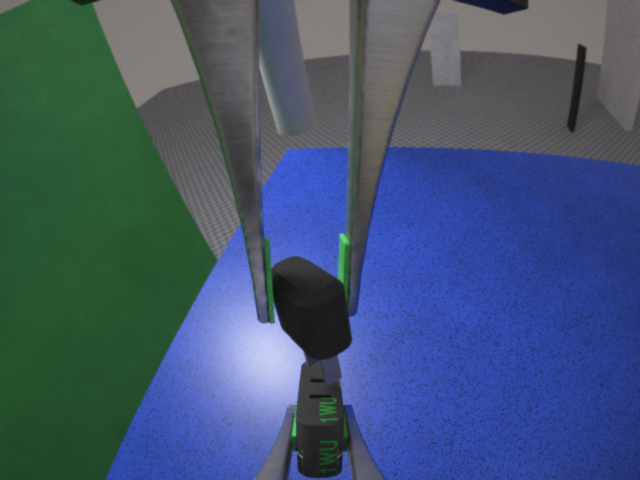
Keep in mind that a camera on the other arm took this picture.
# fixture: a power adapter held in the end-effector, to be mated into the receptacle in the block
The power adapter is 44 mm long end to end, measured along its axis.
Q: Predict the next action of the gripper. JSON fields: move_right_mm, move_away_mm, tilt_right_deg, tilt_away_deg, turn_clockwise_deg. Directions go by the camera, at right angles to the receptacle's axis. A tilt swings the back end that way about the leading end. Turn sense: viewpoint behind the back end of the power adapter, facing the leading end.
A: {"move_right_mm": -1.4, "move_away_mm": 3.1, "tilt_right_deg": 9, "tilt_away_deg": 20, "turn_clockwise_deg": 31}
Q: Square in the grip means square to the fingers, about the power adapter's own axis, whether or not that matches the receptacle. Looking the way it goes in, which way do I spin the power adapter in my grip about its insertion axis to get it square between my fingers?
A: Clockwise
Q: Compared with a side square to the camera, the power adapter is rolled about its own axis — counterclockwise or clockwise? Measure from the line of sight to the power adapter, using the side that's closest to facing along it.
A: Counterclockwise
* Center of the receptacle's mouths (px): [320, 387]
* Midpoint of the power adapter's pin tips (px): [324, 371]
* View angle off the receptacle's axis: 60°
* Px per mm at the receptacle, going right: 2.6
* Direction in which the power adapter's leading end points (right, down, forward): [0.17, 0.89, 0.42]
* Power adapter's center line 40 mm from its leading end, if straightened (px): [324, 265]
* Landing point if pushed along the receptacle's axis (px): [324, 391]
